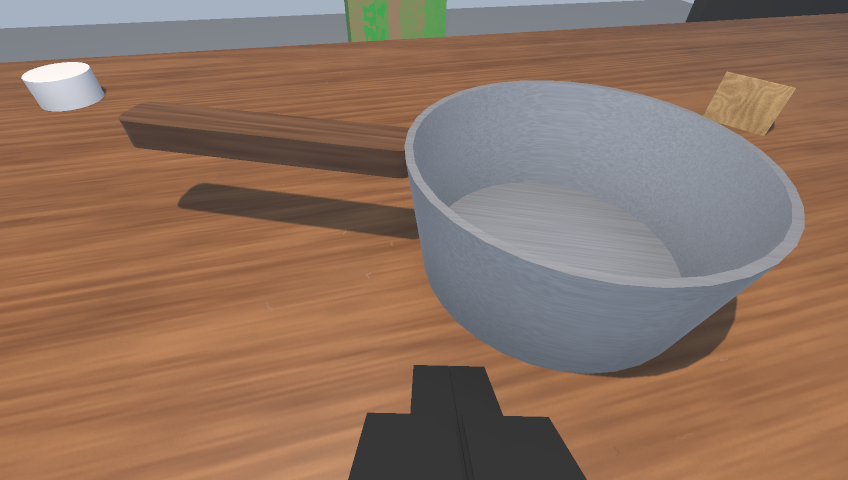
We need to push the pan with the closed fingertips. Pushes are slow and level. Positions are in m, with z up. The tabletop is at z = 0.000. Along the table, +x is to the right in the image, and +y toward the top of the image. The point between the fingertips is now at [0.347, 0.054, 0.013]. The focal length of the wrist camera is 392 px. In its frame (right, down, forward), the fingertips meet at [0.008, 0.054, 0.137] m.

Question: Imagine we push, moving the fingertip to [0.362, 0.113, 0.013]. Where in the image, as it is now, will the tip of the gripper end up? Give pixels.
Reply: [473, 270]

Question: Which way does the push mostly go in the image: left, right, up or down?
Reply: up

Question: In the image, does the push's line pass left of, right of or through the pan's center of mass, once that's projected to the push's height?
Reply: Left of it

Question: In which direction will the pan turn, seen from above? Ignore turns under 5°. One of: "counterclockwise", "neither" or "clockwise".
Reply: clockwise

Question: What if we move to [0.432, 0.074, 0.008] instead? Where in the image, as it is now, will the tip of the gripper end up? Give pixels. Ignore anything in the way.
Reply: [655, 353]
